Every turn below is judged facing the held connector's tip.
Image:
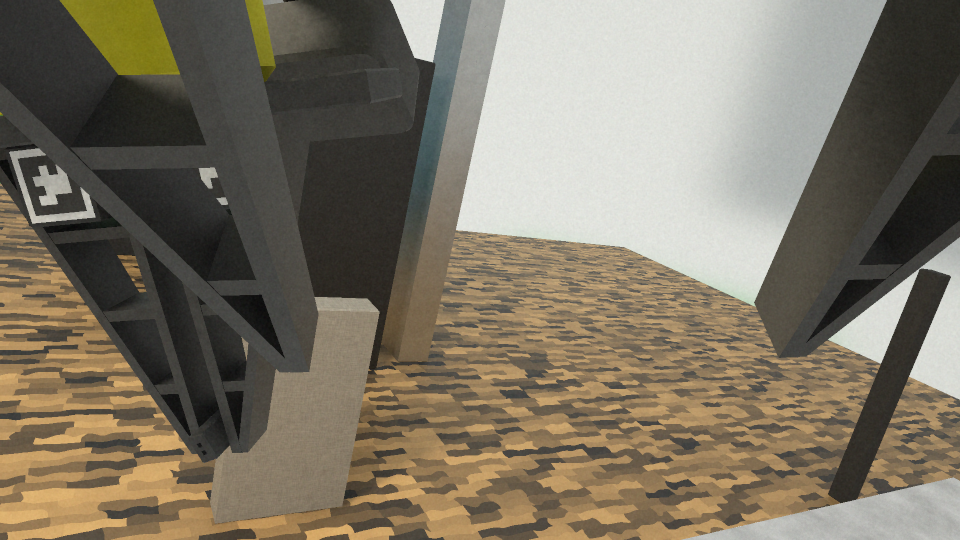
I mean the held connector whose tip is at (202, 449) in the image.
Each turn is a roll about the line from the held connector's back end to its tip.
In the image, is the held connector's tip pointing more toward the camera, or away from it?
toward
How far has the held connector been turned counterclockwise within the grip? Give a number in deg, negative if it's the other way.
18
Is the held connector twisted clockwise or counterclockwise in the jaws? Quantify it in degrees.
18° counterclockwise
